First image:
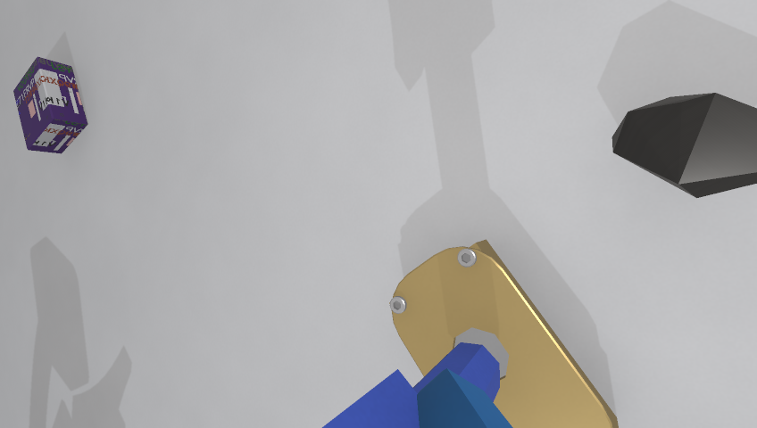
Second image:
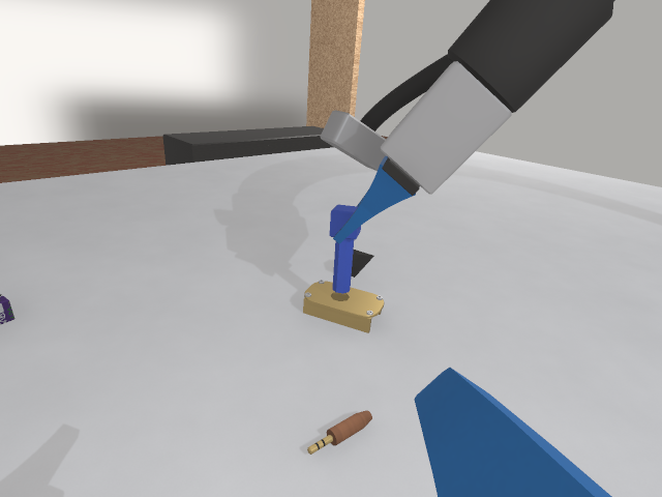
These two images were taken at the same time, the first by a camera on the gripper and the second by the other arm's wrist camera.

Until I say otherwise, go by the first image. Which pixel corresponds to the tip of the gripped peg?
[471, 370]

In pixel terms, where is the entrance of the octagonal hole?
[478, 357]

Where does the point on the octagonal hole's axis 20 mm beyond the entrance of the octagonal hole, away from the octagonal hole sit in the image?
[456, 390]

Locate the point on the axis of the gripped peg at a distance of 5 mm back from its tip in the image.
[467, 377]

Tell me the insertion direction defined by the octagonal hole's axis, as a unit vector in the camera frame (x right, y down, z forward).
[0.46, -0.01, 0.89]

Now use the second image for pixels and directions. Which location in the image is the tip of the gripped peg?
[341, 289]

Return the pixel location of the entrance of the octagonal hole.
[340, 296]

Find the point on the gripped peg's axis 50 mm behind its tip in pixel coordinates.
[345, 226]

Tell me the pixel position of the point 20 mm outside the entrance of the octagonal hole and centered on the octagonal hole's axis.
[342, 273]

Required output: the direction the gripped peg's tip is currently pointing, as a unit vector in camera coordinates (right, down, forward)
[-0.05, 0.94, 0.34]

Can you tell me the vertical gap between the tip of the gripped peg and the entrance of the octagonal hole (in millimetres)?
6.7 mm

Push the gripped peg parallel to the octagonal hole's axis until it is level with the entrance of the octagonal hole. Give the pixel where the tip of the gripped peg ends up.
[340, 297]

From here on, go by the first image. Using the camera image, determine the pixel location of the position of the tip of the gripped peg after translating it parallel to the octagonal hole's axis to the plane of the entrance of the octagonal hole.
[478, 361]

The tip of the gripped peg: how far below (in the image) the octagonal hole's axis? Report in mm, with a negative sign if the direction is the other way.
1.0

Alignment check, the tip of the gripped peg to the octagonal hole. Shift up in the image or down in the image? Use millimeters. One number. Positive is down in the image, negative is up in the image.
-1.0

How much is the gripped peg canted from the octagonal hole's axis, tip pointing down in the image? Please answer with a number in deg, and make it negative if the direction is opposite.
4.2
